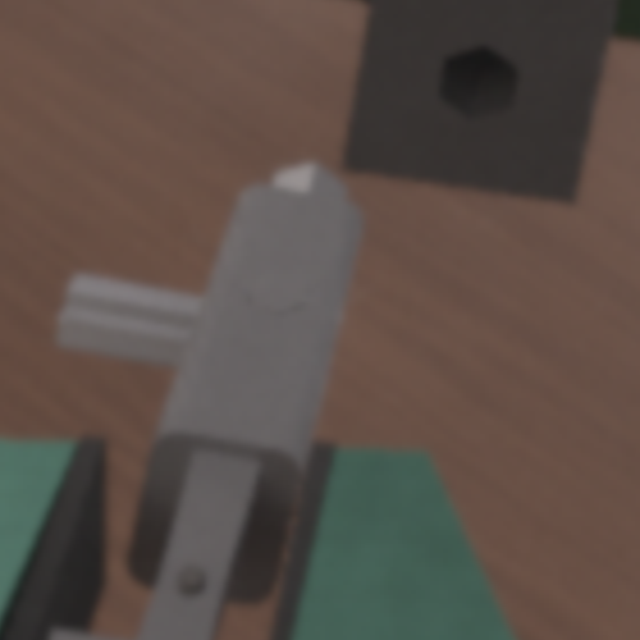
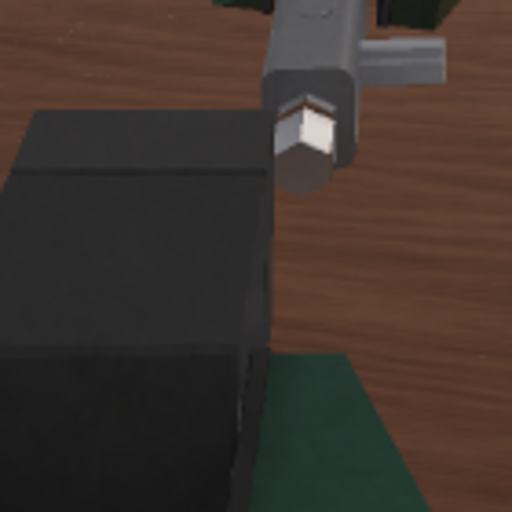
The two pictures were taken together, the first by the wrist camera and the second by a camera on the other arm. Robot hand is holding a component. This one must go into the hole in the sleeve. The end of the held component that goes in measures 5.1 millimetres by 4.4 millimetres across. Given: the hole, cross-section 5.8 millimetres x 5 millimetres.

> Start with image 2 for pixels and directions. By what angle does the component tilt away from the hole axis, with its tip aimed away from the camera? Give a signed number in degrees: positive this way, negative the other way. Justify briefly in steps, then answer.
Tip at (301, 169)
20 mm back along its center line: (321, 29)
If it were straight, that would be at (317, 36)
The difference has a component of 7.2 px towards the camera
At about 10.6 px/mm, that's 7.2 / 10.6 = 0.7 mm
Its tail end leans asin(0.7 / 20) = 2° that way, so its tip points away from the camera
=> 2
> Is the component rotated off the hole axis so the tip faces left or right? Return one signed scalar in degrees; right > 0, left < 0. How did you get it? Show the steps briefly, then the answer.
Tip at (301, 169)
20 mm back along its center line: (321, 29)
If it were straight, that would be at (317, 36)
The difference has a component of 2.7 px right
At about 11.57 px/mm, that's 2.7 / 11.57 = 0.2 mm
Its tail end leans asin(0.2 / 20) = 1° that way, so its tip points left
=> -1
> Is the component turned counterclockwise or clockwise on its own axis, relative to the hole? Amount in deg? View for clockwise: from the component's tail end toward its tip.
clockwise, 3°
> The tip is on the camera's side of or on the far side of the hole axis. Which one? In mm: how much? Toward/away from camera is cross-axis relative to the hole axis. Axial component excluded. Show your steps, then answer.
Image 2: tip at (301, 169), hole at (157, 215)
Image 1: tip at (308, 197), hole at (478, 83)
Let g be the gap along the axis, d the offset away from image 2's camera, and s the offset to the right in image 2
s ≈ 9.5 mm
In image 2 it looks 5.0 mm out along the axis: 0.57 g - 0.82 d + 0.05 s = 5.0
In image 1 it looks 7.7 mm out along the axis: 0.52 g + 0.85 d + 0.09 s = 7.7
Solving: g = 10.4 mm, d = 1.7 mm
=> far side, 1.7 mm
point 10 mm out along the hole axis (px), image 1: (466, 171)
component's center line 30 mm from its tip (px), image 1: (202, 558)
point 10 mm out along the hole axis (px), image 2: (177, 133)
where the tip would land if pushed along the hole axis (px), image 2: (291, 255)
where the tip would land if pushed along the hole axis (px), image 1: (332, 103)
